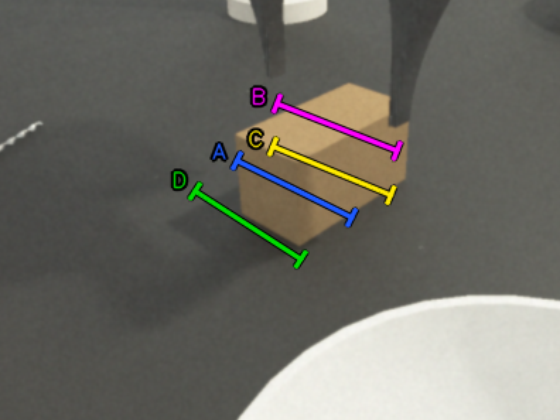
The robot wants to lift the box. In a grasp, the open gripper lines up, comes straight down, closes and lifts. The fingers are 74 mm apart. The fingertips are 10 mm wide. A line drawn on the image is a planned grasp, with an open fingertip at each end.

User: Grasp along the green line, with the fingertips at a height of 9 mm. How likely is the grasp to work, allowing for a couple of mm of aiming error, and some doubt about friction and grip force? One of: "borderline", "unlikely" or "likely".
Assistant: unlikely
